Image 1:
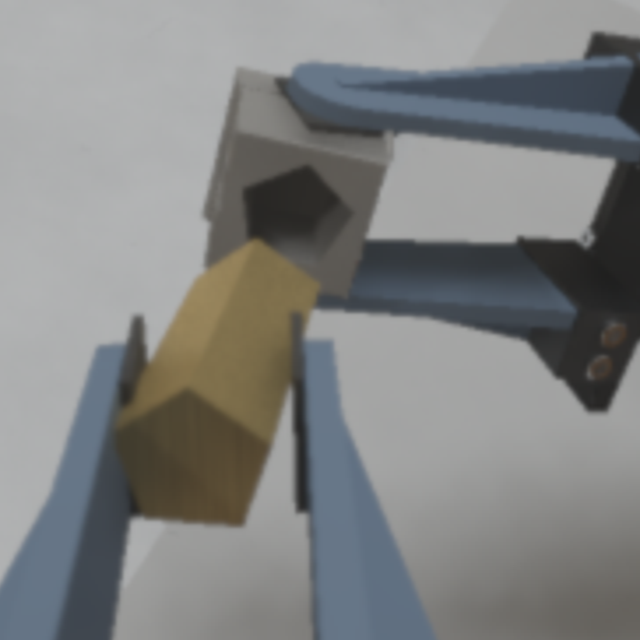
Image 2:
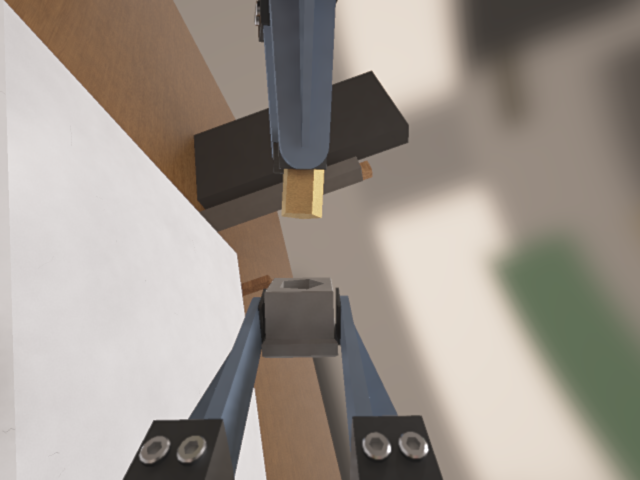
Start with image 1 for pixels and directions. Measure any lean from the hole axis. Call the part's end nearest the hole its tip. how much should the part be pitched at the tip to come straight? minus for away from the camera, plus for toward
+5°
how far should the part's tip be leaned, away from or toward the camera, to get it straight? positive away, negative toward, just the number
-5°
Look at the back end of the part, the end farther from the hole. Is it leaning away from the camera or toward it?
Toward it
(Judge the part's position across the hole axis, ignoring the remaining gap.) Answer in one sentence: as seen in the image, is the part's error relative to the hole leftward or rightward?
Its error is leftward.
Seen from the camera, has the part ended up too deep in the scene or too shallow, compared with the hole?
Too shallow
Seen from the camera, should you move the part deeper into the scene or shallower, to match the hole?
Deeper
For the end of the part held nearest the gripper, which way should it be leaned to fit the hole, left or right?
right
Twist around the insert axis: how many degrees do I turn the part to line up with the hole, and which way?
15°, clockwise
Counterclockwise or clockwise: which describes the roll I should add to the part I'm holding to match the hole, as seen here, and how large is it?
Clockwise, 15°.
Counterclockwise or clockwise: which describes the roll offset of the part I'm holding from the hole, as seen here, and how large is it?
Counterclockwise, 15°.
